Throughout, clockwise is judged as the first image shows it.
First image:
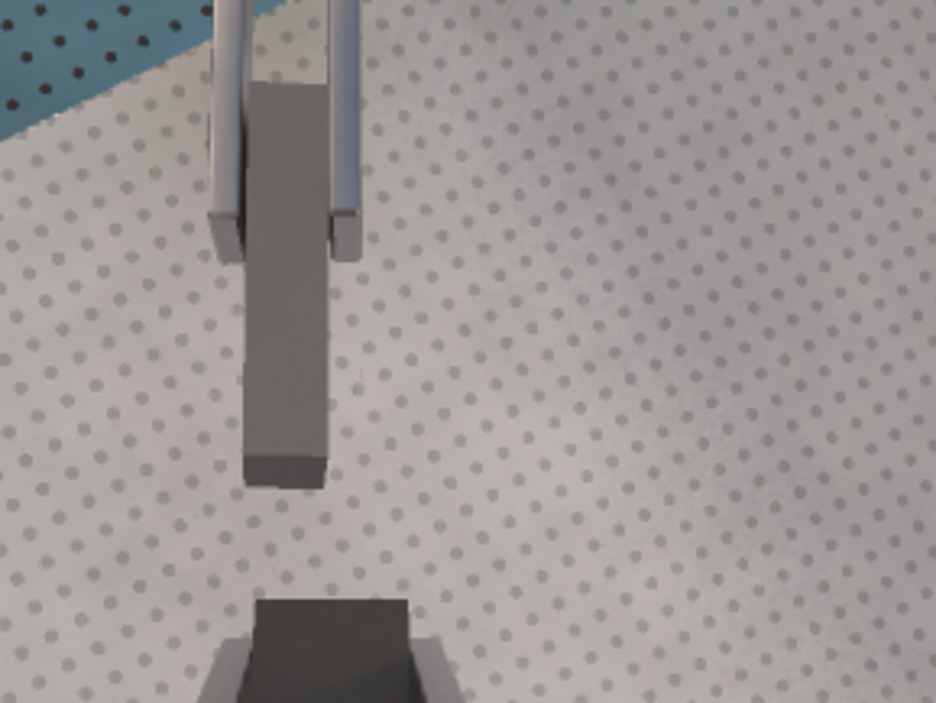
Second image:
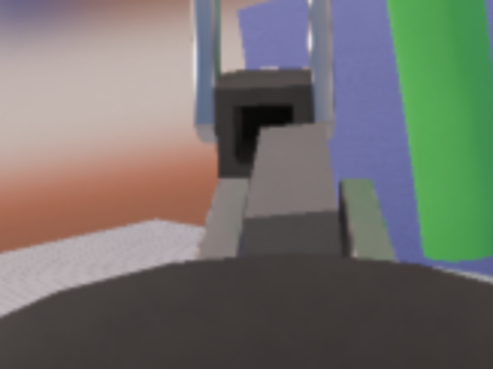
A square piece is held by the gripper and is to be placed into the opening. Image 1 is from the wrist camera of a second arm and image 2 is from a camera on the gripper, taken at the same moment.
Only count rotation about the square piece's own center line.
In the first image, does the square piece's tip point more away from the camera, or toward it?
Toward
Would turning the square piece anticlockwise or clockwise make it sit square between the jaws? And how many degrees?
6° anticlockwise
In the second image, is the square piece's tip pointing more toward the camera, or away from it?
Away
